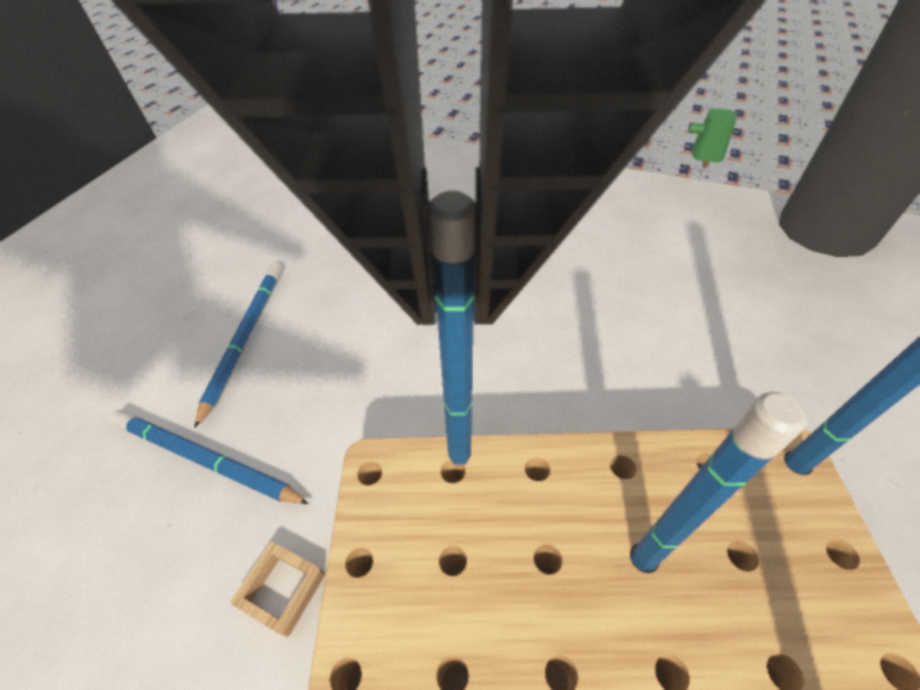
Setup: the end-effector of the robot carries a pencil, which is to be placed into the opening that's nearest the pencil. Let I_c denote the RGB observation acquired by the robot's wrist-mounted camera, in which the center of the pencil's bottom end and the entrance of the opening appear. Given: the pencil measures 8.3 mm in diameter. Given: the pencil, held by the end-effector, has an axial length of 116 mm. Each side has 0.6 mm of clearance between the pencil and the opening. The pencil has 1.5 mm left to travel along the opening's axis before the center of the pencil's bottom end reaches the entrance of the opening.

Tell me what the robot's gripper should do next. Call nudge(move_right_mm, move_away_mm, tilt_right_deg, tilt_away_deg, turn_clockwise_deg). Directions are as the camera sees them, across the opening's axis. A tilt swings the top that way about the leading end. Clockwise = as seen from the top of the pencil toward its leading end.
nudge(-2.7, 0.4, -2, 1, 0)
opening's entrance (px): (453, 471)
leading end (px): (460, 469)
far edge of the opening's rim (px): (451, 459)
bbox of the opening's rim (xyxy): [440, 459, 465, 483]
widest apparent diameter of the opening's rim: 26 px
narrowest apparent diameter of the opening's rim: 24 px
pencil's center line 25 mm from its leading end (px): (459, 439)
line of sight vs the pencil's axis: 23°
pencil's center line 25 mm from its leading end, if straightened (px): (456, 437)
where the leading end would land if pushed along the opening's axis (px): (460, 471)
